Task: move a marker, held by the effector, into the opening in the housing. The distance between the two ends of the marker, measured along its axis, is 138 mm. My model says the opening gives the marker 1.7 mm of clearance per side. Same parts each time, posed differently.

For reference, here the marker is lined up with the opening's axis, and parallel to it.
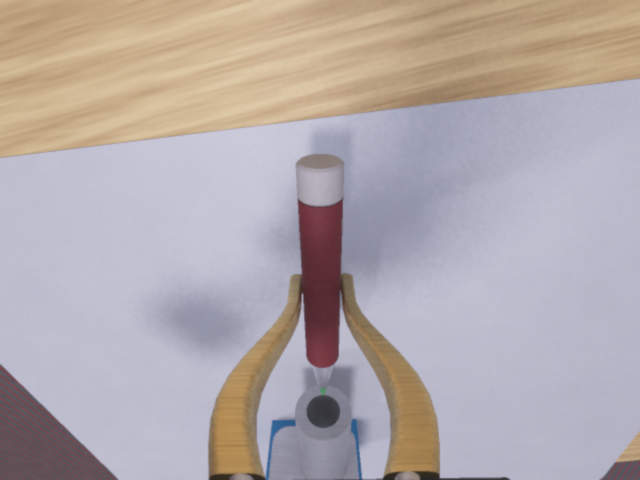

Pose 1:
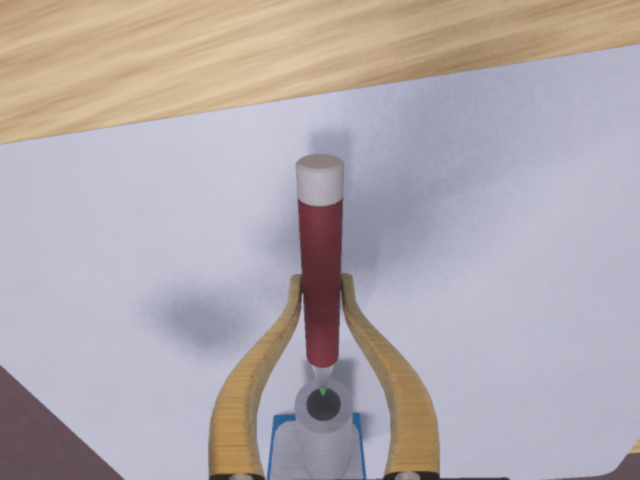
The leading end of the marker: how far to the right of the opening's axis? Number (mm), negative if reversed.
+0.1
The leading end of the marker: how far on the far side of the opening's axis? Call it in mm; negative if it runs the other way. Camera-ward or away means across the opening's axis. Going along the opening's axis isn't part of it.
+0.7
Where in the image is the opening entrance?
[323, 403]
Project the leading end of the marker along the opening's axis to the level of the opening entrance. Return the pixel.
[323, 402]
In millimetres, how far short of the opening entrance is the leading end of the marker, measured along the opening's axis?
8.7 mm

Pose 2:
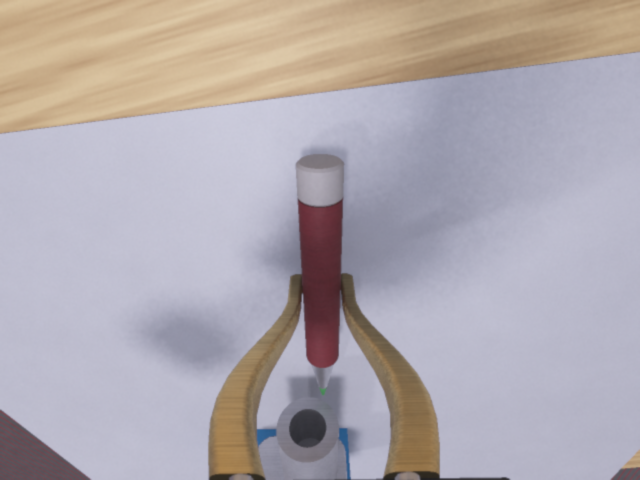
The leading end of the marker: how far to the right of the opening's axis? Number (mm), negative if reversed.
+9.3
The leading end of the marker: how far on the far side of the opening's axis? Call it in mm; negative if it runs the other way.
+15.3
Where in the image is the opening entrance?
[307, 427]
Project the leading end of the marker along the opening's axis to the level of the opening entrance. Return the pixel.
[323, 399]
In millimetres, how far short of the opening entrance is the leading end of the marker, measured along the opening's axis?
5.6 mm

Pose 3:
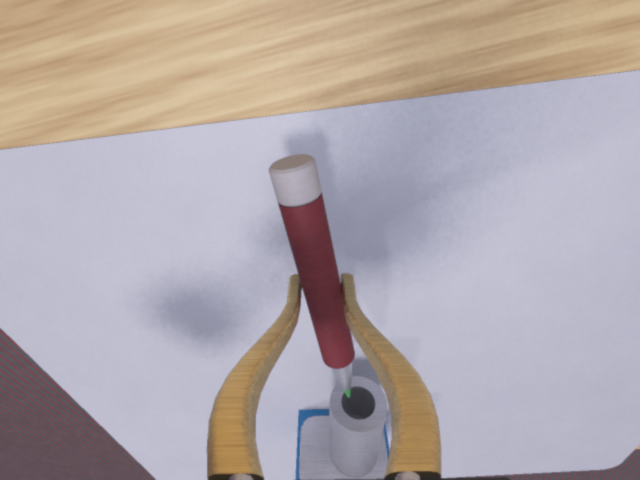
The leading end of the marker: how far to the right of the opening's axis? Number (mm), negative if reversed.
-5.8
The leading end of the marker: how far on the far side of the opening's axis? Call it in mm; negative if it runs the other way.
-4.9
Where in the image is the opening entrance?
[358, 402]
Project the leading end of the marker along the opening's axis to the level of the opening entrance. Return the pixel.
[347, 408]
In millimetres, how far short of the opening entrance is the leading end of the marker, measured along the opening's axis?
13.8 mm

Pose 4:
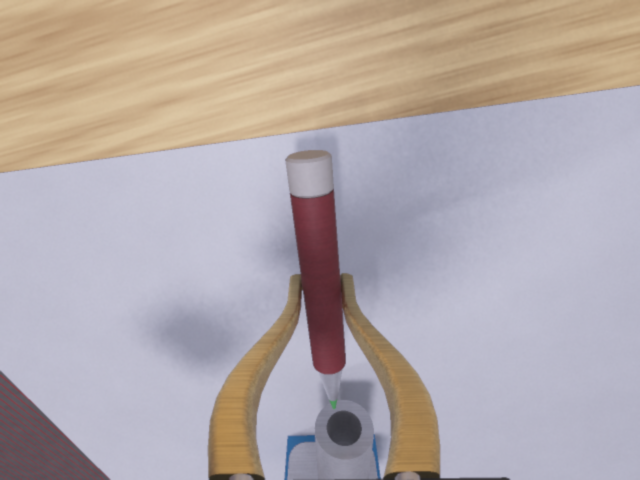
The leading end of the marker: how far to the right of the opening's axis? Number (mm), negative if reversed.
-5.7
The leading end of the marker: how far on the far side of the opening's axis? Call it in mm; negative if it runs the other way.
-0.4
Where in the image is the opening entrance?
[344, 427]
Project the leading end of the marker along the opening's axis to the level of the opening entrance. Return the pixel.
[334, 427]
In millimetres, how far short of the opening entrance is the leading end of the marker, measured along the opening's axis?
19.9 mm

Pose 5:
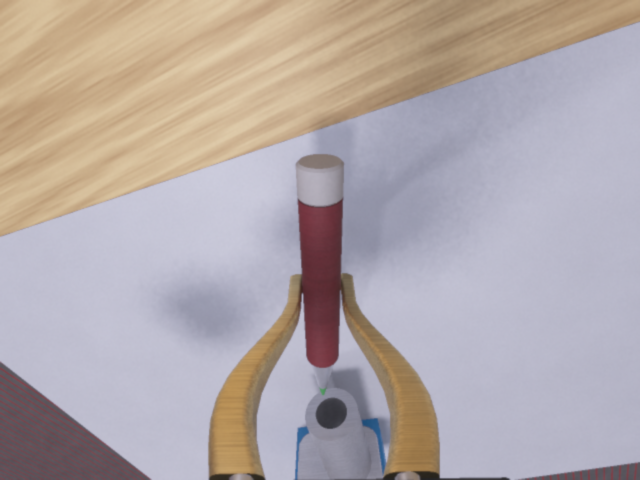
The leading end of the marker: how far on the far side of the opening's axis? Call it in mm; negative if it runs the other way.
-5.8
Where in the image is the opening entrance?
[331, 412]
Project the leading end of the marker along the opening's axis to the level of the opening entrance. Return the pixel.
[332, 421]
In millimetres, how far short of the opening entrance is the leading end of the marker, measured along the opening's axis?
29.1 mm

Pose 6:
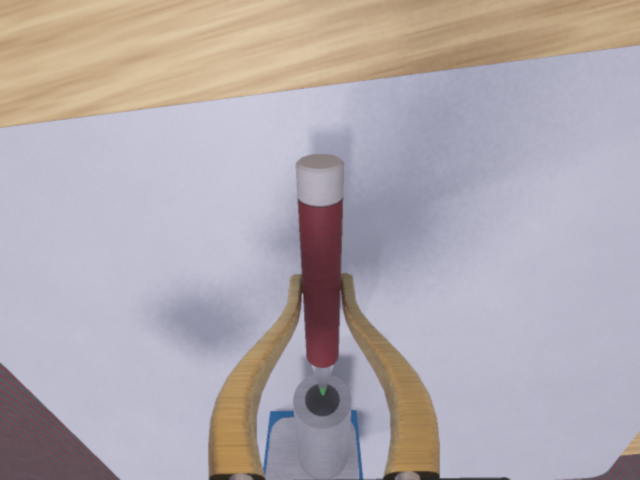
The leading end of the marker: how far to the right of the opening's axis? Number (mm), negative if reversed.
+0.5
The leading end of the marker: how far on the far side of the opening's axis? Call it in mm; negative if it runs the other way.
-0.3
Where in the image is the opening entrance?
[322, 399]
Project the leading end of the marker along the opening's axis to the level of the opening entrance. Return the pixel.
[323, 399]
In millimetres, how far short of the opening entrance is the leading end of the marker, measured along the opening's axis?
5.6 mm

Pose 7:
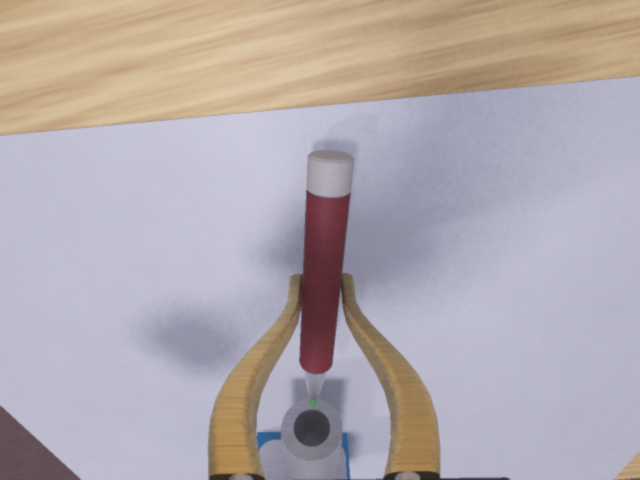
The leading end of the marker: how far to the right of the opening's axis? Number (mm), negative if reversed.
+0.3
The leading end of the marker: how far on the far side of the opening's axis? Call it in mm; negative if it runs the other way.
+5.0
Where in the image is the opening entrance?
[311, 427]
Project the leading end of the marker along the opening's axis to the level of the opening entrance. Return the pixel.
[312, 418]
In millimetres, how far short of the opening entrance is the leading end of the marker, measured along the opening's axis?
11.3 mm
